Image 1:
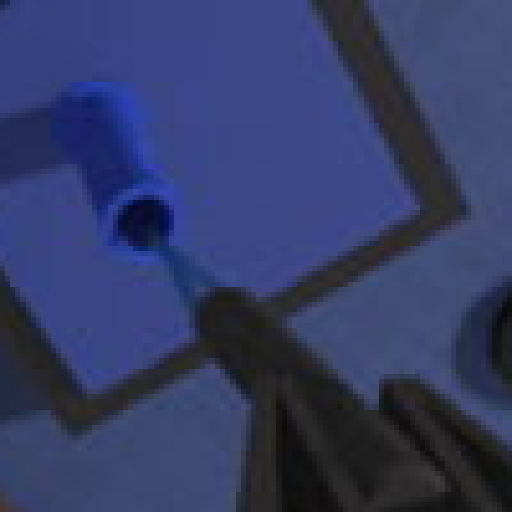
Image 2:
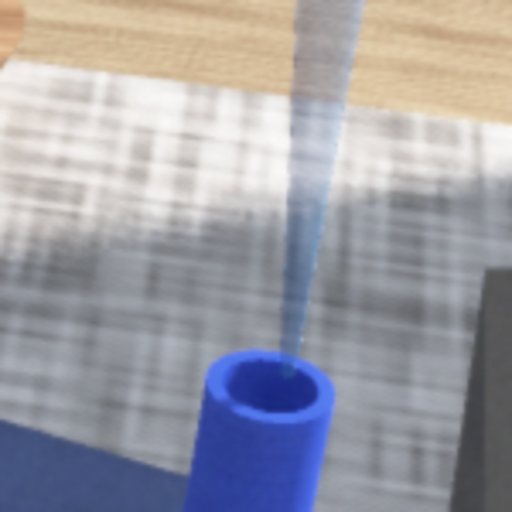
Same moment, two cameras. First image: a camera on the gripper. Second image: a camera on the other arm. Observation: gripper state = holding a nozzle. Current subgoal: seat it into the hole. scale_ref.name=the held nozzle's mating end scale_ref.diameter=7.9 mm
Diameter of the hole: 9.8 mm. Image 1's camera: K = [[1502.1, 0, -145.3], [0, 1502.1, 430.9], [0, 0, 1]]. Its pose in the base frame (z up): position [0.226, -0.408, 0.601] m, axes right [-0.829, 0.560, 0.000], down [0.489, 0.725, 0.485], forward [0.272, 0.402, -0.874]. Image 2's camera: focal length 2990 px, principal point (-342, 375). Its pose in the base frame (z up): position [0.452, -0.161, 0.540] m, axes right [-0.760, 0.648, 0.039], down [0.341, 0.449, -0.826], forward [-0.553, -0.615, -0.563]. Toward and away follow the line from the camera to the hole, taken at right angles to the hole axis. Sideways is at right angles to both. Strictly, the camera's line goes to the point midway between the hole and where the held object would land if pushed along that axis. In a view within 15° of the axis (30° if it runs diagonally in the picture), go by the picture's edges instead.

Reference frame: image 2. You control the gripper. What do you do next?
Swing the nozzle's tail end 3.7° to the right and 9.2° toward the viewer, pivoting on its tip. Move the nozzle 1 mm to the left and 1 mm away from the viewer. Then push it straight in.
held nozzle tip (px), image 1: (151, 236)
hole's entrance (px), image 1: (143, 224)
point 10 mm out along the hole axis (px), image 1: (154, 247)
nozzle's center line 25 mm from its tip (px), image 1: (183, 271)
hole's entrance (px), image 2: (270, 386)
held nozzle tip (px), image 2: (286, 374)
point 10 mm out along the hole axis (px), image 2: (285, 303)
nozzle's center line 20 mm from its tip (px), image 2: (308, 189)
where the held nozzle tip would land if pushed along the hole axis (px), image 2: (283, 392)
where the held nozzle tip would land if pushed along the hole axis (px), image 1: (149, 231)
